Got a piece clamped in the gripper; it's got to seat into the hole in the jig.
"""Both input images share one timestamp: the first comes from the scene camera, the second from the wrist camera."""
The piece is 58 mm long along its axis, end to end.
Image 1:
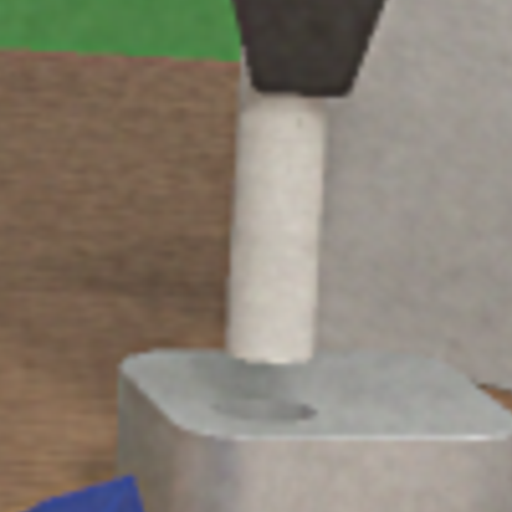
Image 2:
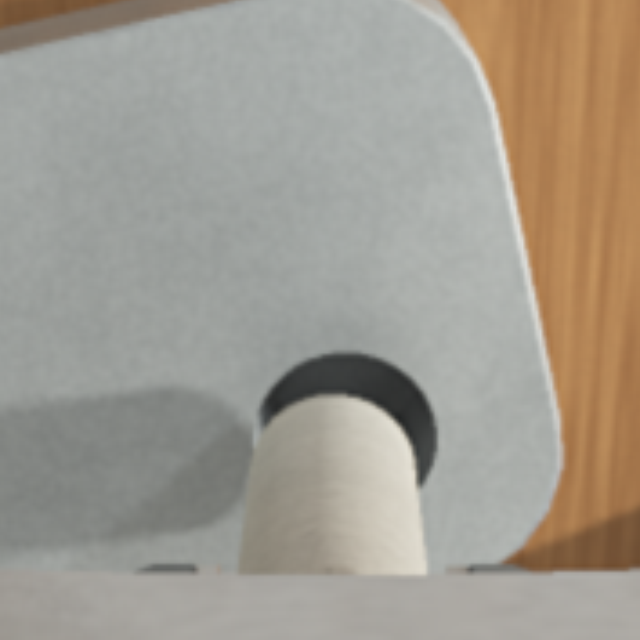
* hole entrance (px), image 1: (265, 410)
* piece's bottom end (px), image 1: (269, 352)
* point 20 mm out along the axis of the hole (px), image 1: (273, 269)
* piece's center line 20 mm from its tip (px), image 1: (277, 211)
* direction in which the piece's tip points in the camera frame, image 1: [-0.06, 0.96, 0.27]
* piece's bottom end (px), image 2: (332, 473)
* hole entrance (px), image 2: (345, 440)
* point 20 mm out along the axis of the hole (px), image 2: (347, 535)
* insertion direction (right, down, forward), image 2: [0.00, -0.15, 0.99]
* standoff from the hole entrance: 8 mm
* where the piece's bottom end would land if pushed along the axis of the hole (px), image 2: (332, 438)
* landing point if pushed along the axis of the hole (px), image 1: (266, 408)
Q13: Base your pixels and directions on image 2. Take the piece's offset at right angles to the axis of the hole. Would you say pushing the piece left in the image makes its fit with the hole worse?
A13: Yes
